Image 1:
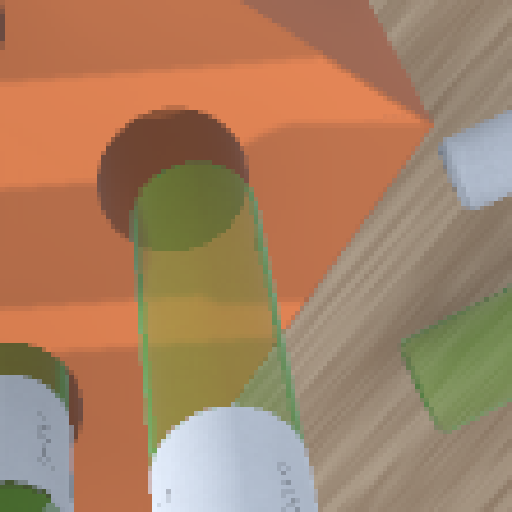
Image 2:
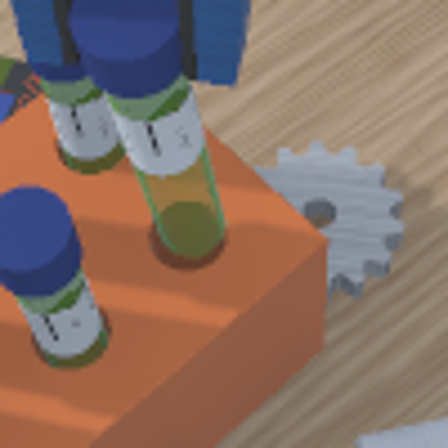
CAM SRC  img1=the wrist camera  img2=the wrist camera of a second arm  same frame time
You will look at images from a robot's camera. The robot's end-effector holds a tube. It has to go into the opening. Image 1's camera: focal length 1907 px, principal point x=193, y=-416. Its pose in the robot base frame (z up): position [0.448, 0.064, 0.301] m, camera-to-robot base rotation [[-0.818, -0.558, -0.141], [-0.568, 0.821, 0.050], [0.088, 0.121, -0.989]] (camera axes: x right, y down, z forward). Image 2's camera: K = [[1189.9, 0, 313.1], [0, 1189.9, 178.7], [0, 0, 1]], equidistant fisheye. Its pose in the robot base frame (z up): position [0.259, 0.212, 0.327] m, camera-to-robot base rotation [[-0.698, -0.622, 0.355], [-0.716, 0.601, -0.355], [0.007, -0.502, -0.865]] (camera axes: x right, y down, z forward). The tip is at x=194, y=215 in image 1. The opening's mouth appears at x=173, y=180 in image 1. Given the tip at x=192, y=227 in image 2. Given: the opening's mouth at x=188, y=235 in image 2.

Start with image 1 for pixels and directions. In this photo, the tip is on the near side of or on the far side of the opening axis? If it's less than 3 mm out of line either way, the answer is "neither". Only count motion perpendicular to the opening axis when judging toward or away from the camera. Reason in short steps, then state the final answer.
Image 1: tip at x=194, y=215, opening at x=173, y=180
Image 2: tip at x=192, y=227, opening at x=188, y=235
Let g be the gap along the axis, d the offset away from image 1's camera, and s the offset to the right in image 1
s ≈ 1.8 mm
In image 1 it looks 4.6 mm out along the axis: 0.42 g + 0.91 d - 0.01 s = 4.6
In image 2 it looks 1.6 mm out along the axis: 0.47 g - 0.86 d - 0.2 s = 1.6
Solving: g = 7.3 mm, d = 1.7 mm
Final answer: neither

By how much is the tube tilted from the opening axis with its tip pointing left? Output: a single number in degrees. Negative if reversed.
-2

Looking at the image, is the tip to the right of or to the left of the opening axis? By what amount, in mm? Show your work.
Tip at x=194, y=215, opening at x=173, y=180
Gap along the axis ≈ 7.3 mm
Pushed straight in, it lands at x=189, y=189
Its miss has a component of 14.6 px right
Scale that way ≈ 7.92 px/mm
Offset = 14.6 / 7.92 = 1.8 mm
Final answer: right, 1.8 mm

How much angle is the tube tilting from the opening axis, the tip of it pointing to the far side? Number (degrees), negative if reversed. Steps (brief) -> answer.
Tip at x=194, y=215
50 mm back along its center line: x=232, y=495
If it were straight, that would be at x=240, y=446
The difference has a component of 48.6 px to the far side
At about 9.47 px/mm, that's 48.6 / 9.47 = 5.1 mm
Its back end leans asin(5.1 / 50) = 6° that way, so its tip points to the near side
Final answer: -6
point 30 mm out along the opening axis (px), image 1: x=194, y=296
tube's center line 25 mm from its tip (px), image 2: x=179, y=184
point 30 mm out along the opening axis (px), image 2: x=176, y=172
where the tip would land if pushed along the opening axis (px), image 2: x=195, y=241
